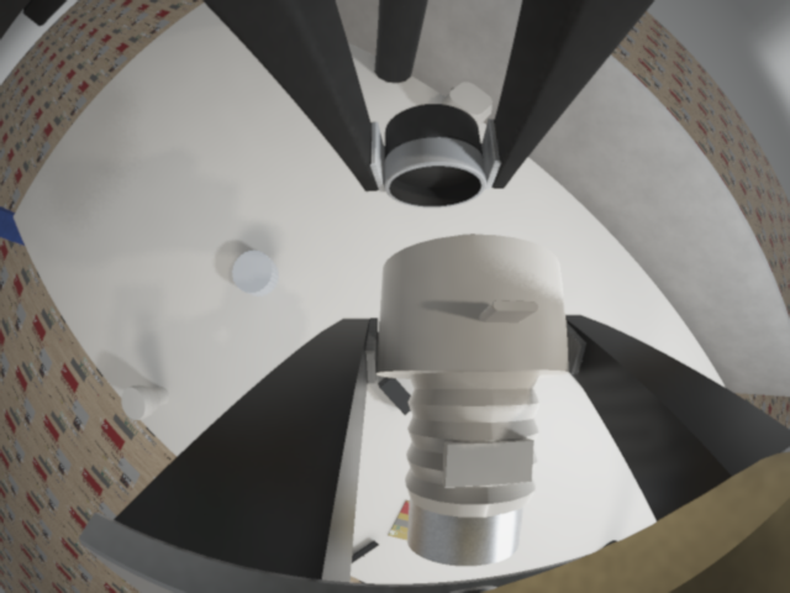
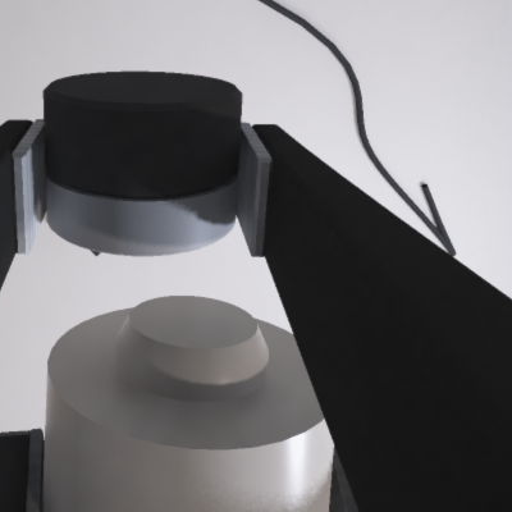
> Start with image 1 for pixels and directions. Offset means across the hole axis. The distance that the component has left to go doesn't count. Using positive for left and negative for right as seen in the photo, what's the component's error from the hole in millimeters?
-10.1 mm

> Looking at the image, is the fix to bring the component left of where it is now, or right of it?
The fix is to bring it left.

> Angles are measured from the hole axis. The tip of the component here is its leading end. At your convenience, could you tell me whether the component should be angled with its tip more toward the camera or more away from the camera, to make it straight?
Toward

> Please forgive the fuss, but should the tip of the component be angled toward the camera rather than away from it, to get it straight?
Yes
